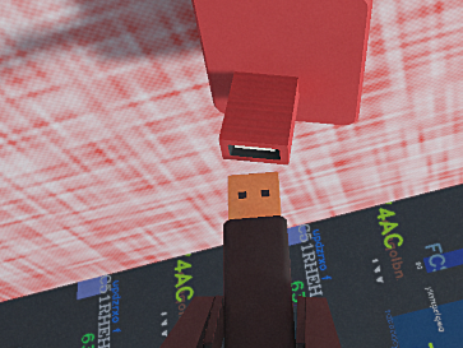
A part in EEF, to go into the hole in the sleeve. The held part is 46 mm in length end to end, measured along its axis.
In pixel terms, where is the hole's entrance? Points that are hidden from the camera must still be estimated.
(254, 152)

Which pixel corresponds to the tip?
(253, 177)

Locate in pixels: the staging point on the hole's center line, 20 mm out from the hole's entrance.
(239, 229)

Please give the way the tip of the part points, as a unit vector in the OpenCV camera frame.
[-0.10, -0.81, 0.57]

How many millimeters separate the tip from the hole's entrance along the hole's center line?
4.3 mm

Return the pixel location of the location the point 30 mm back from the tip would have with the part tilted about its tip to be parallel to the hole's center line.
(230, 301)

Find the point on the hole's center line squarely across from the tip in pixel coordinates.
(251, 168)

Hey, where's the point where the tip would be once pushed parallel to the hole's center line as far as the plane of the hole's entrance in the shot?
(256, 161)

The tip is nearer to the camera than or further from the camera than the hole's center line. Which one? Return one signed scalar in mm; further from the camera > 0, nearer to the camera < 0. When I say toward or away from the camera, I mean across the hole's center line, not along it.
+4.2

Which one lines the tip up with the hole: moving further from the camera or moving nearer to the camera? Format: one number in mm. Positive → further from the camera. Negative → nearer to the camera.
-4.2

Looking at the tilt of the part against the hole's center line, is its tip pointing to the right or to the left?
left
